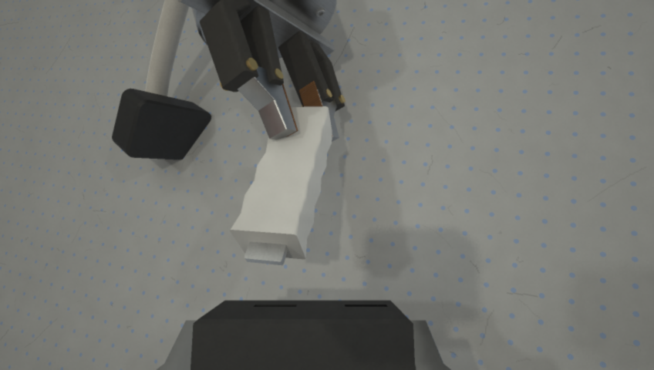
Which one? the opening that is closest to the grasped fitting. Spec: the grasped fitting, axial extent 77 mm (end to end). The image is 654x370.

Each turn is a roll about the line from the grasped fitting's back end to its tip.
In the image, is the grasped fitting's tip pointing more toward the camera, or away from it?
Toward
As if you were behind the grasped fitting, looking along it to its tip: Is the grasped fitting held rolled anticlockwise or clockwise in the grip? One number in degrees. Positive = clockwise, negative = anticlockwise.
-26
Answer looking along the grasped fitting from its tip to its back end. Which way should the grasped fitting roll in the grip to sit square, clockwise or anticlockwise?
Anticlockwise
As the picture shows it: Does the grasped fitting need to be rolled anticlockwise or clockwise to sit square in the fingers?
Anticlockwise
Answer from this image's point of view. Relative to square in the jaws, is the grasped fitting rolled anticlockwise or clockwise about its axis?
Clockwise
